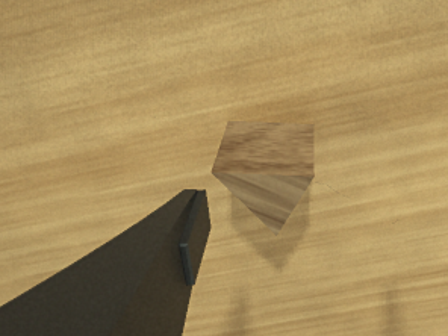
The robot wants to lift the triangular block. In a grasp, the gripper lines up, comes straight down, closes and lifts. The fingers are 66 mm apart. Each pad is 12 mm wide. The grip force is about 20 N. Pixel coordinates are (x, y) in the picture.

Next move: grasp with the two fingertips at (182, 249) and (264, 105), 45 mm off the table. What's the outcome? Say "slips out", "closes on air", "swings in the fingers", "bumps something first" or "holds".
closes on air
